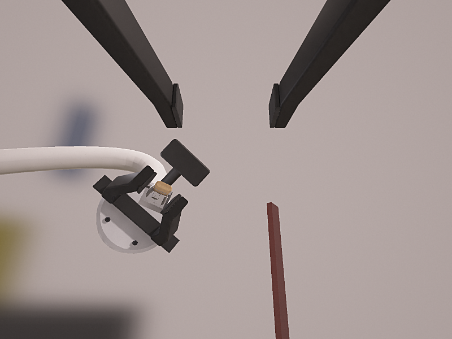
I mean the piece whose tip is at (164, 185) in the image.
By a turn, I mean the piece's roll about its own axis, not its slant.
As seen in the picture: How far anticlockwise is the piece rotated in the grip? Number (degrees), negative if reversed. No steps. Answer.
17
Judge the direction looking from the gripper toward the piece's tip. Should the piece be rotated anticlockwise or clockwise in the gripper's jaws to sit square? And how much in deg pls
17 deg anticlockwise
